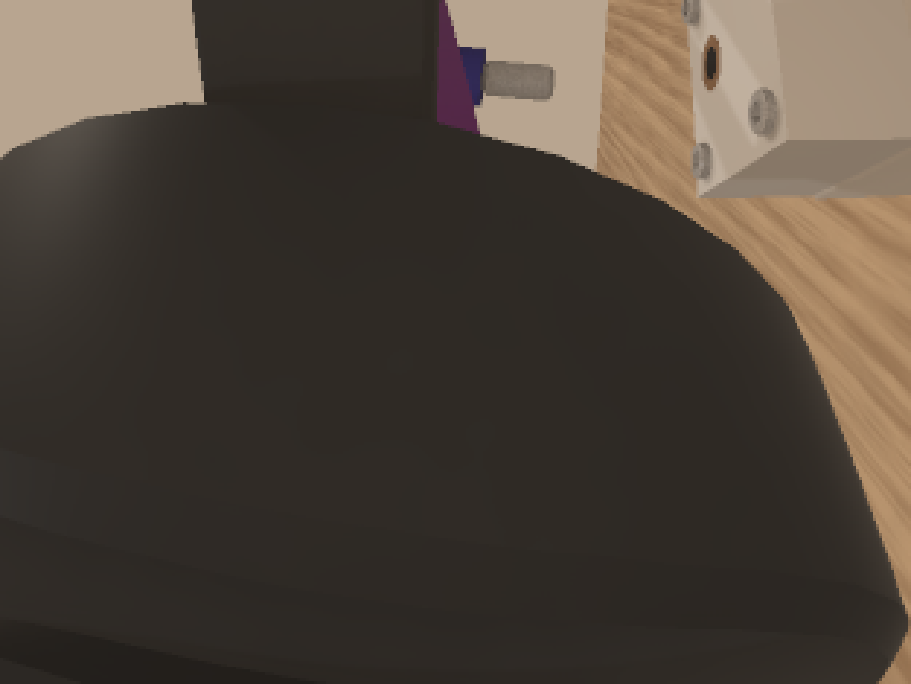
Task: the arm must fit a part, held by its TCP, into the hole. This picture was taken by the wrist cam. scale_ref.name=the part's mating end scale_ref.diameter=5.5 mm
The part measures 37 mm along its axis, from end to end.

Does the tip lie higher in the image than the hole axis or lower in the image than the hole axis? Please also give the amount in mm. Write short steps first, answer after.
Tip at (553, 83), hole at (711, 63)
Gap along the axis ≈ 28.8 mm
Pushed straight in, it lands at (730, 90)
Its miss has a component of 26.5 px toward the bottom of the picture
Scale that way ≈ 5.98 px/mm
Offset = 26.5 / 5.98 = 4.4 mm
=> lower, 4.4 mm
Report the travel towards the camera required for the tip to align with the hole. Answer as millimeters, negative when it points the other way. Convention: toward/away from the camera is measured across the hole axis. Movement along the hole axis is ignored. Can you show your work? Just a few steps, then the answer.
Tip at (553, 83), hole at (711, 63)
Gap along the axis ≈ 28.8 mm
Pushed straight in, it lands at (730, 90)
Its miss has a component of 20.0 px nearer to the camera
Scale that way ≈ 1.98 px/mm
Offset = 20.0 / 1.98 = 10.1 mm
=> -10.1
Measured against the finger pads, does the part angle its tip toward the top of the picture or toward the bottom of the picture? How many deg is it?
up, 1°
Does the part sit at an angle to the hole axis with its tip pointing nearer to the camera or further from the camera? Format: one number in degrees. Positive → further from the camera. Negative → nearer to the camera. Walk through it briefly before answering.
If it were straight, the part would be seen about 83° from end-on
It's seen about 89° from end-on
Its rear end leans 89 - 83 = 6° further from the camera, so its tip points nearer to the camera
=> -6
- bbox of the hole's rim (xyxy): [706, 46, 716, 79]
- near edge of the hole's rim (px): (716, 63)
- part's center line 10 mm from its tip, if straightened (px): (489, 80)
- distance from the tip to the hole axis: 11.0 mm
